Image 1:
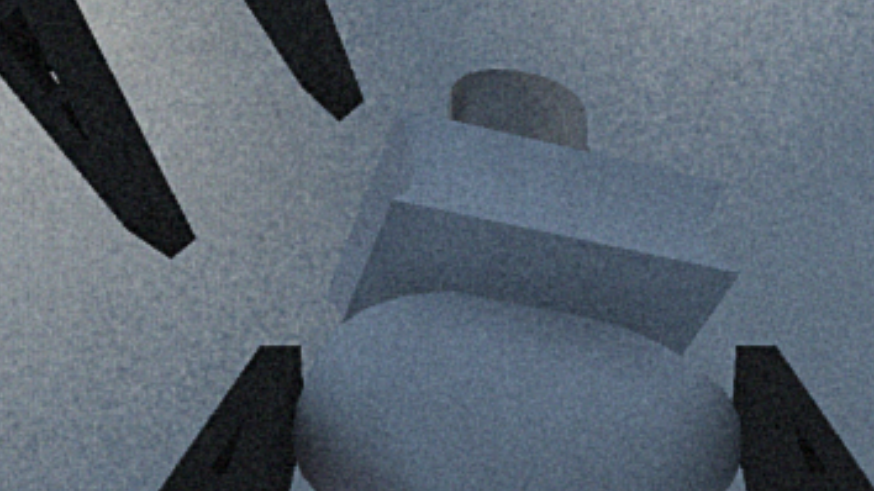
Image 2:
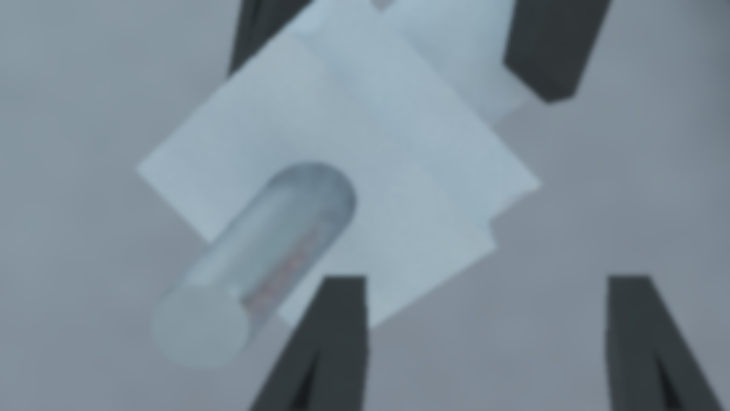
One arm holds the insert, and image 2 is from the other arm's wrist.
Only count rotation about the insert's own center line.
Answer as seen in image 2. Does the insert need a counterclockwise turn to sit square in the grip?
no
